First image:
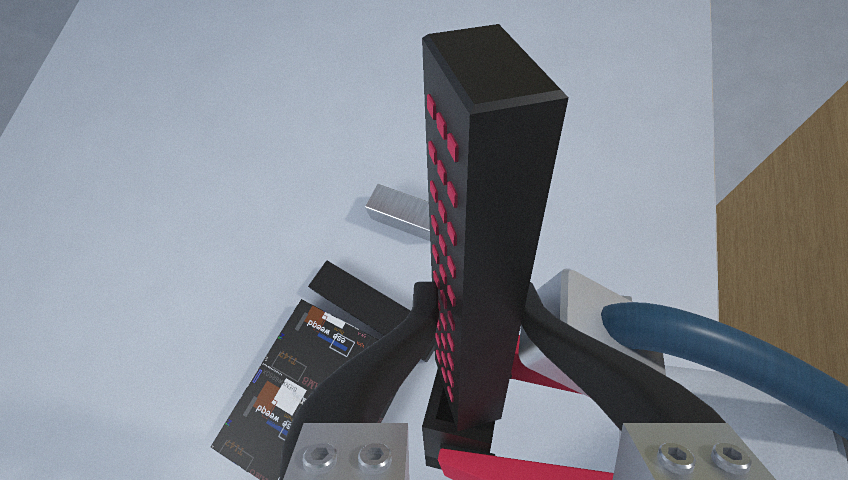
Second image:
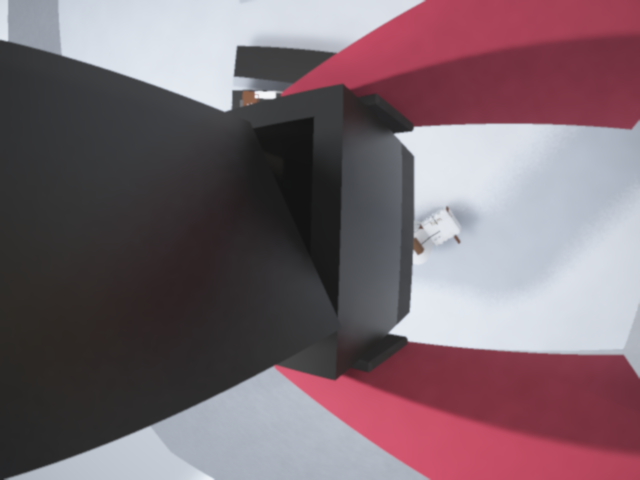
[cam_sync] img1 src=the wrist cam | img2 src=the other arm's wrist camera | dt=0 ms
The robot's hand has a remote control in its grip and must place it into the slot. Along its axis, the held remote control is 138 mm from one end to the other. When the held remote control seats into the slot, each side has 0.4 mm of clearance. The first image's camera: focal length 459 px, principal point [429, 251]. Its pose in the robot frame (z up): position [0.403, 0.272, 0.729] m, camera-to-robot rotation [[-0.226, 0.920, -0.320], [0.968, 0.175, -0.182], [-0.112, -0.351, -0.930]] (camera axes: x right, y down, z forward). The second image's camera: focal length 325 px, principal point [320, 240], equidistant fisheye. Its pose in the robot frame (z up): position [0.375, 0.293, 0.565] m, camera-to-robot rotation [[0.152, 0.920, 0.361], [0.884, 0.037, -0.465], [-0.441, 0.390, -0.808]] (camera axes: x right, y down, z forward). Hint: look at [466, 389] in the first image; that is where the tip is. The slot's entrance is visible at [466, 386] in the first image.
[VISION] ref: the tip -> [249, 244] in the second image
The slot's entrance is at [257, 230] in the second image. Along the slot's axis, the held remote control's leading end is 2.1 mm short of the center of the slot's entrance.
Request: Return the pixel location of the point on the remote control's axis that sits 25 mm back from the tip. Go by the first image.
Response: [468, 358]

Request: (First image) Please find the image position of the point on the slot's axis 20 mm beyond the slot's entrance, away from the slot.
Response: [468, 362]

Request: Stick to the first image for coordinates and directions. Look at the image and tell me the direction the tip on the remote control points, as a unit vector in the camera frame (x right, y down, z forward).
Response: [0.03, 0.68, 0.74]

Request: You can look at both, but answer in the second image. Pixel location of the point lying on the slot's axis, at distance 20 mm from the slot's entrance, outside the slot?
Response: [142, 227]

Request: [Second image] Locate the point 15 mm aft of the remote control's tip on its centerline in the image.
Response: [164, 247]

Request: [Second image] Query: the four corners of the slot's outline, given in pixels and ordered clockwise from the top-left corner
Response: [220, 135], [314, 116], [308, 346], [216, 323]

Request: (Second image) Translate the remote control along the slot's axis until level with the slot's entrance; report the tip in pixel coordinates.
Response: [258, 244]

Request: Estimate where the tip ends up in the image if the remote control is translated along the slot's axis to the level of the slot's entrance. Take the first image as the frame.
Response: [466, 391]

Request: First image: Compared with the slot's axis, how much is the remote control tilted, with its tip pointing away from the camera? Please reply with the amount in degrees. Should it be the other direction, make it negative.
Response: 0.0

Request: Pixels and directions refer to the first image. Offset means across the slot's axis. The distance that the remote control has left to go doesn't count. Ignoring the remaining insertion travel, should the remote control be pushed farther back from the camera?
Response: Yes.

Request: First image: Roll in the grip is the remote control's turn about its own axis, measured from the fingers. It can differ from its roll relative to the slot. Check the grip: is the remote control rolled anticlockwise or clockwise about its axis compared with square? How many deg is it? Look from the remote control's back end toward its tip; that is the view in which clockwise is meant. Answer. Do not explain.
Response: 15.1° anticlockwise

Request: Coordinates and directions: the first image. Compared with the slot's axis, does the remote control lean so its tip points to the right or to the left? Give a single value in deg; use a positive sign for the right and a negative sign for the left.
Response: 0.0

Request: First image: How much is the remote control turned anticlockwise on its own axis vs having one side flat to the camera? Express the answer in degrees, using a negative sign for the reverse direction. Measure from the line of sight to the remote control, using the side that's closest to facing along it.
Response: 21.7

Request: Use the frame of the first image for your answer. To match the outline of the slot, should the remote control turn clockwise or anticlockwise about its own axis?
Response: clockwise

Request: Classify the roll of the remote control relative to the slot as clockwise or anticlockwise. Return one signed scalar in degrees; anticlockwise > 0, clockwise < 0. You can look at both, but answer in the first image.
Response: 29.5

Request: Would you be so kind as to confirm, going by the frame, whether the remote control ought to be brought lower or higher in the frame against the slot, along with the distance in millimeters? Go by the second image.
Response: Higher, 2.2 mm

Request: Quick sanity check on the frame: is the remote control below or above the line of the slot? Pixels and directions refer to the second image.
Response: Below

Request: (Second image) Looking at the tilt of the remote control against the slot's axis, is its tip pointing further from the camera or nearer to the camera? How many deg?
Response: 0.0°
